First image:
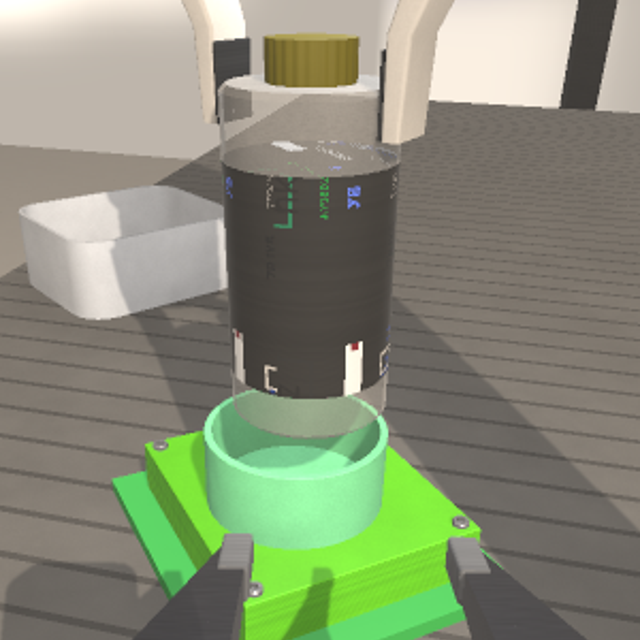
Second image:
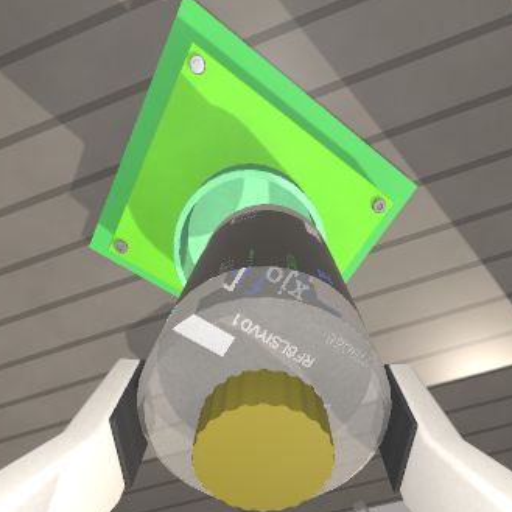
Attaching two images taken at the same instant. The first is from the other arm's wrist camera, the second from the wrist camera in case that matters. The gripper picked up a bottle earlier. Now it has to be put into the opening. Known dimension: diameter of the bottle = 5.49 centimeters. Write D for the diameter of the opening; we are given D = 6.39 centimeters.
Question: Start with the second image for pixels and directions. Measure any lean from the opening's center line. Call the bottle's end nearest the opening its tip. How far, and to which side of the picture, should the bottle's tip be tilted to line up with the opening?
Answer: 2° to the left
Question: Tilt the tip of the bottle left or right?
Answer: Left
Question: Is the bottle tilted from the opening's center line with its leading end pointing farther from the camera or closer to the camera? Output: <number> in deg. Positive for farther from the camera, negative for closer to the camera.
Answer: 0
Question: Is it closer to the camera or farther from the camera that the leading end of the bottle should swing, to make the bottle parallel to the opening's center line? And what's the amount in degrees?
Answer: 0°
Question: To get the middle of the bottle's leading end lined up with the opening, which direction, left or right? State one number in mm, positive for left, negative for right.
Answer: 7.0
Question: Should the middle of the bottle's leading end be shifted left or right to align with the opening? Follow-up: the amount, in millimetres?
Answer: Left, 7.0 mm
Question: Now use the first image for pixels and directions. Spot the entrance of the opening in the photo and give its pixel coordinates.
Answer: (296,426)
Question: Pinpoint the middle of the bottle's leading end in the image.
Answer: (309,402)
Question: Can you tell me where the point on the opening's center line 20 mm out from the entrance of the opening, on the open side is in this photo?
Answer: (297,379)
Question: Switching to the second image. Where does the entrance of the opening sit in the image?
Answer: (250,257)
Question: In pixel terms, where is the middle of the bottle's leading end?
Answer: (266,273)
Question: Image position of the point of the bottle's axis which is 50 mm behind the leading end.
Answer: (265,319)
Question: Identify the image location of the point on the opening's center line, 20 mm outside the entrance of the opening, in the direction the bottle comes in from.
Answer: (250,271)
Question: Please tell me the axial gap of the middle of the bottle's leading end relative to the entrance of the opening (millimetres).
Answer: 13.9 mm
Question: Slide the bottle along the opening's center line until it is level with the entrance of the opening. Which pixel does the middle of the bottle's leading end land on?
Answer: (266,264)
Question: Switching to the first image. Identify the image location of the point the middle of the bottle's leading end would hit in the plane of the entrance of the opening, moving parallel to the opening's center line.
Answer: (308,435)
